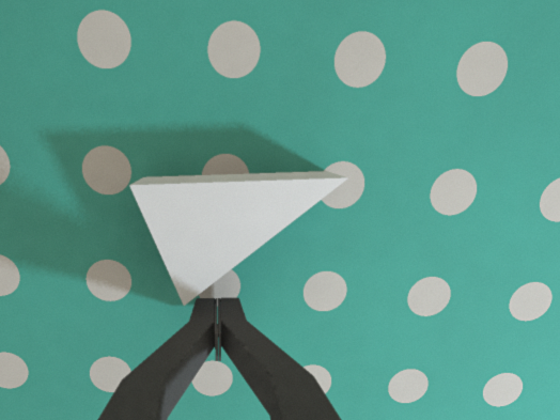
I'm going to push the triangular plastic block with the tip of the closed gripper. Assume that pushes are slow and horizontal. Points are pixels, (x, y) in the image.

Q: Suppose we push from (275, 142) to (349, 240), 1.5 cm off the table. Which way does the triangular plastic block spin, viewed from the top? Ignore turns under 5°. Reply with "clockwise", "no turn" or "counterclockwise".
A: clockwise
